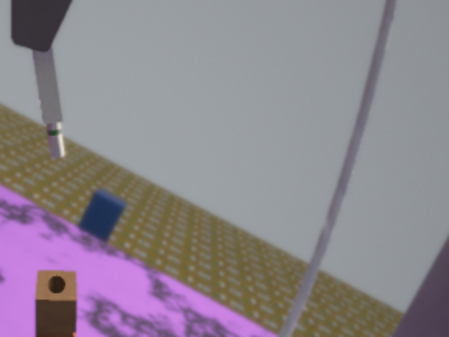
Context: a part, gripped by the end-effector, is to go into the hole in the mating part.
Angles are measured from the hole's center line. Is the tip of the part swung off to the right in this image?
Yes.
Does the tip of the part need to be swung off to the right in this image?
No.
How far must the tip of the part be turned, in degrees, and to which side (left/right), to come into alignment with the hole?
10 degrees, left
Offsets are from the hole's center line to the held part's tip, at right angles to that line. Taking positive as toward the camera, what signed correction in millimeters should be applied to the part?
+3 mm
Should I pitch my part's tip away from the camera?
Yes.
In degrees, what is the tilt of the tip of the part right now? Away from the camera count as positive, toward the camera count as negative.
-11°
